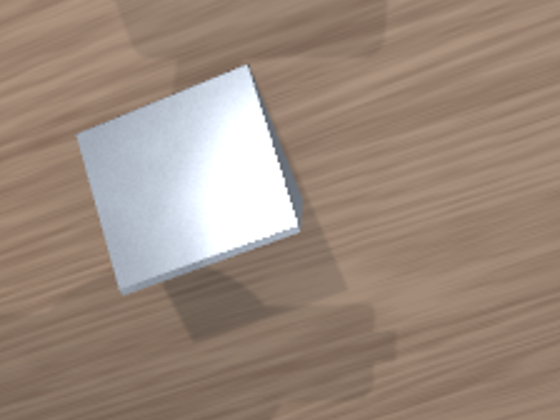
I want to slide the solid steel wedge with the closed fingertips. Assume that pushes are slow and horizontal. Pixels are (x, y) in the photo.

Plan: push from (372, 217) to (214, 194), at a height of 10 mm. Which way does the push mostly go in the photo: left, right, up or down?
left

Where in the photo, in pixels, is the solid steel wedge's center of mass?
(197, 194)

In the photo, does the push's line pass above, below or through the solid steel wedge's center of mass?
Through it

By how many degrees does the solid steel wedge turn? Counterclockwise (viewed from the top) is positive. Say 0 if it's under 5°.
0
